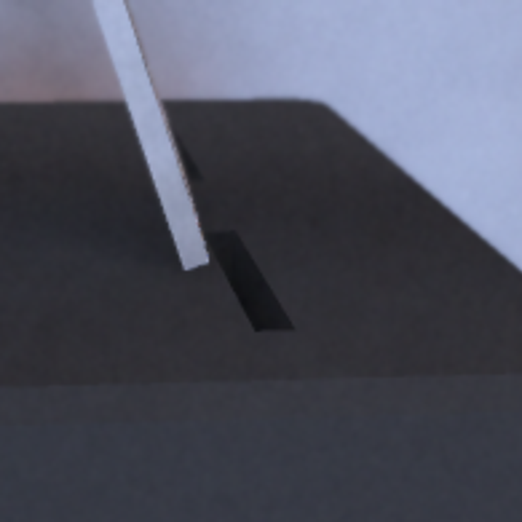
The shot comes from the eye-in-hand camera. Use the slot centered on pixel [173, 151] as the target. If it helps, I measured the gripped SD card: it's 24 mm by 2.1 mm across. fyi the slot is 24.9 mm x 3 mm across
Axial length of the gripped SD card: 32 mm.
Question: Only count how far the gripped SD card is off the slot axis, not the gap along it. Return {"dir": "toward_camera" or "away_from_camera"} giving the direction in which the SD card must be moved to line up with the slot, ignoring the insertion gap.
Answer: {"dir": "away_from_camera"}
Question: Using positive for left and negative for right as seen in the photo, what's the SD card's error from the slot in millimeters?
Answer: -1.6 mm
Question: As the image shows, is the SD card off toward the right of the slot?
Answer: Yes
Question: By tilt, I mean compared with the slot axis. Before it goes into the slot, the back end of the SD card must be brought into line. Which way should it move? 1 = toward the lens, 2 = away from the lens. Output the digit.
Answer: 2
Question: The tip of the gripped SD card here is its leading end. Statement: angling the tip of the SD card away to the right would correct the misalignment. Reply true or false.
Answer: false
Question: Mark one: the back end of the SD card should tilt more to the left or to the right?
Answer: right
